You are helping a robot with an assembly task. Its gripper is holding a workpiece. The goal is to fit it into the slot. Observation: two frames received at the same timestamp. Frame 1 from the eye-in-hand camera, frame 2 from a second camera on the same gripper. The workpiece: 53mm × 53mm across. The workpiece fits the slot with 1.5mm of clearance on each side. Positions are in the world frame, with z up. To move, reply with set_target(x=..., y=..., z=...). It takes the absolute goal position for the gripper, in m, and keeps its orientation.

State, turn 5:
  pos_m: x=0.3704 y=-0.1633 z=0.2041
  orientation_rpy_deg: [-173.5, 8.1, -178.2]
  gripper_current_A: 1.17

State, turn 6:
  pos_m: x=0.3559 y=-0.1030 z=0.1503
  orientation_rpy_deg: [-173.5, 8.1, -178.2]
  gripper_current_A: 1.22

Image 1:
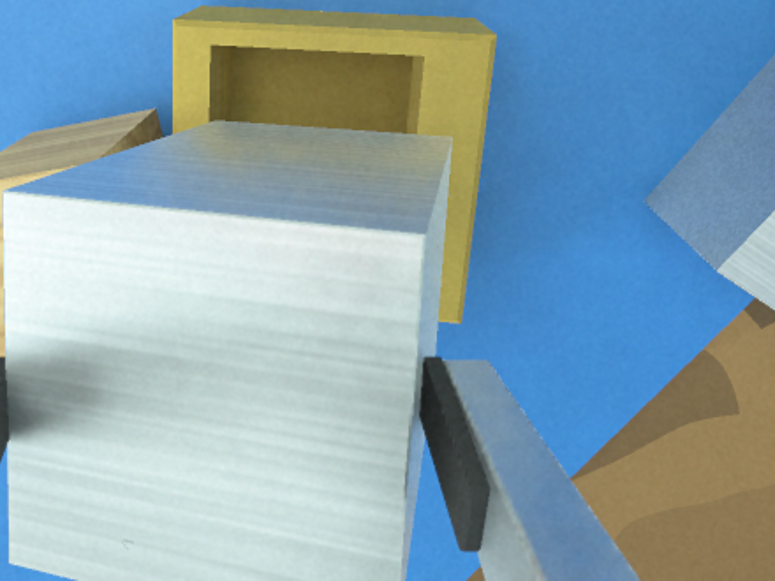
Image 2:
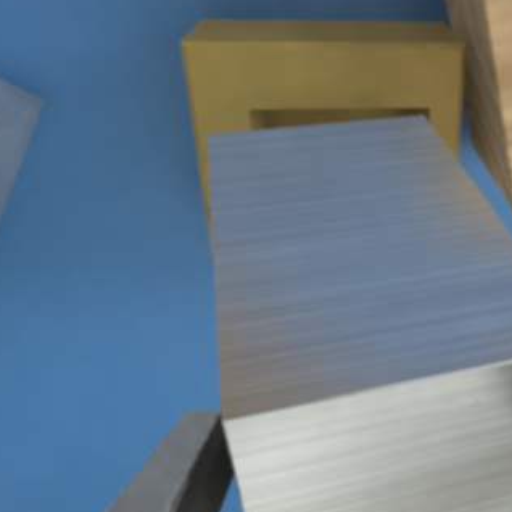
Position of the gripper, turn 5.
x=0.3704 y=-0.1633 z=0.2041

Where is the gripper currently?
x=0.3559 y=-0.1030 z=0.1503

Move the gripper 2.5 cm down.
set_target(x=0.3559, y=-0.1030, z=0.1253)
